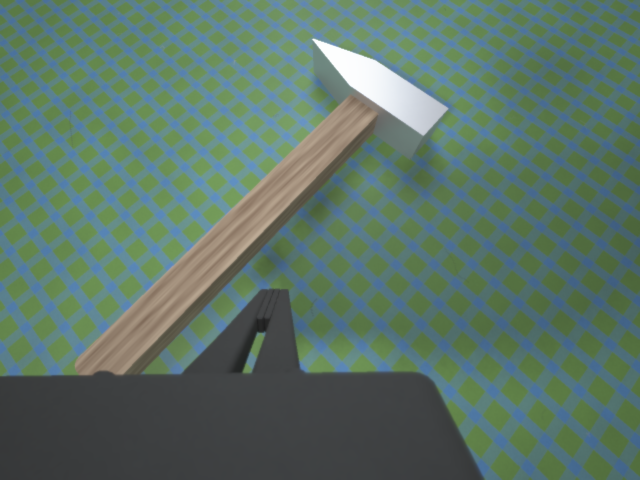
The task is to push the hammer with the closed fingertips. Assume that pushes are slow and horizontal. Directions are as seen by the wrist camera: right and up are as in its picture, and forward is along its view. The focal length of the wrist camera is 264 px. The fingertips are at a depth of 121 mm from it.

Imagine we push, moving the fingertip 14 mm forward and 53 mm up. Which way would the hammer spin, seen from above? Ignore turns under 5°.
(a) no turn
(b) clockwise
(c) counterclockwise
b

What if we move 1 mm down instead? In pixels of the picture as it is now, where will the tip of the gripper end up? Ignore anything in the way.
[275, 297]

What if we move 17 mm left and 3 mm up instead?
[237, 289]

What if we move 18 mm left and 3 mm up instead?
[234, 289]

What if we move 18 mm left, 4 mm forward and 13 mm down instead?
[238, 320]
